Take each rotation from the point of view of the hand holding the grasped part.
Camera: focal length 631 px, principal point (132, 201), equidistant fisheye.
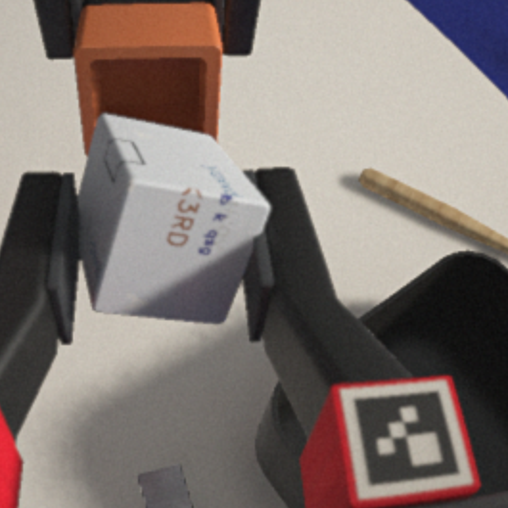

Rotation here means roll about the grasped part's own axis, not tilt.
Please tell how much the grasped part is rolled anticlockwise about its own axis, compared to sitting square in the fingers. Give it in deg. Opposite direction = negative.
-17
